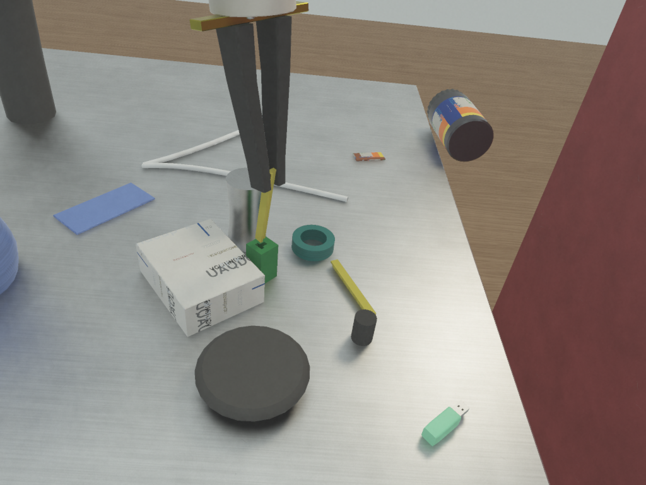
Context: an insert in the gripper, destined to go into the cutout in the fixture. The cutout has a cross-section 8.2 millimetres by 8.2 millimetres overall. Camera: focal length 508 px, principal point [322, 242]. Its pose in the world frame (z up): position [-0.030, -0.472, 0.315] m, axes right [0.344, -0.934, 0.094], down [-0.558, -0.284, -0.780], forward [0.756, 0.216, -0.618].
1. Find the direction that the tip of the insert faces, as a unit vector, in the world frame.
[0.07, 0.13, -0.99]
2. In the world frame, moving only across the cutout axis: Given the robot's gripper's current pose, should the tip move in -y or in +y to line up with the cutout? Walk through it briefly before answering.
Move right ≈ 0.9 mm, along [0.42, -0.91, 0.00]
Move away from the camera ≈ -2.4 mm, along [0.91, 0.42, 0.00]
y: 0.9 × -0.91 + -2.4 × 0.42 = -1.8 mm
=> -y
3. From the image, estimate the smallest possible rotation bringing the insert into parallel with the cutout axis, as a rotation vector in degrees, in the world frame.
[-7, 4, 0]
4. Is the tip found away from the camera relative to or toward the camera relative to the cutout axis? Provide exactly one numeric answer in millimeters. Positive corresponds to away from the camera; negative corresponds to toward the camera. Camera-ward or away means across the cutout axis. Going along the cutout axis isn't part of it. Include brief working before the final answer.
Tip at [261, 238], cutout at [261, 244]
Gap along the axis ≈ 4.8 mm
Pushed straight in, it lands at [260, 242]
Its miss has a component of 1.8 px away from the camera
Scale that way ≈ 0.72 px/mm
Offset = 1.8 / 0.72 = 2.5 mm
=> 2.5
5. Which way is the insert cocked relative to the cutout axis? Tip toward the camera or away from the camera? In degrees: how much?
Away, 7 degrees
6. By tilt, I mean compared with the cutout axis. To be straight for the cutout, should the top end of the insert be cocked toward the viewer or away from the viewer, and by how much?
Away from the viewer, 7°
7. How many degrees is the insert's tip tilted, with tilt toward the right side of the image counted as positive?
-5°
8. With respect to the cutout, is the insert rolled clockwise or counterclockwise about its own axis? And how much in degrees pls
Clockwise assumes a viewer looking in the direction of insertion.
Can't tell exactly from this view: somewhere between 27 degrees clockwise and 17 degrees counterclockwise. I'd look again from closer, or from another side.
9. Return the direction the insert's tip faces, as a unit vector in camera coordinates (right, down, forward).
[-0.19, 0.70, 0.69]
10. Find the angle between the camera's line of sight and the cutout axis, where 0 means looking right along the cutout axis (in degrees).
51 degrees
